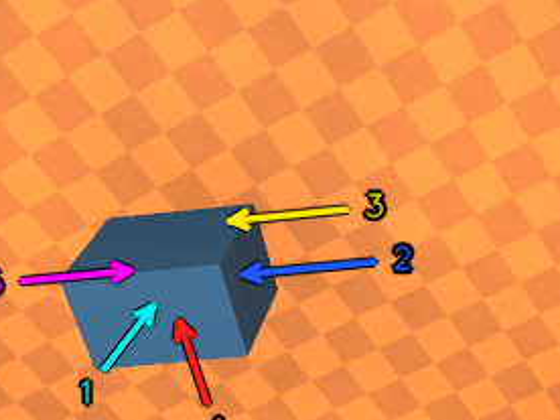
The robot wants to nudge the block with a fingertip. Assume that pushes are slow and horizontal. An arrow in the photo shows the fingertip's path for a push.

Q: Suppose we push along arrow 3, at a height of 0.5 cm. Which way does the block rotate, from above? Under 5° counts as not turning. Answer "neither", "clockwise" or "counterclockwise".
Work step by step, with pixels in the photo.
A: The push goes from [346, 209] to [230, 220].
In the photo, it goes mostly left.
The center of mass is at [176, 285]. Projected to the push's height, it's at [189, 263].
The push's line passes above the center of mass.
Pushing left, above the center of mass, turns it counterclockwise.
Answer: counterclockwise
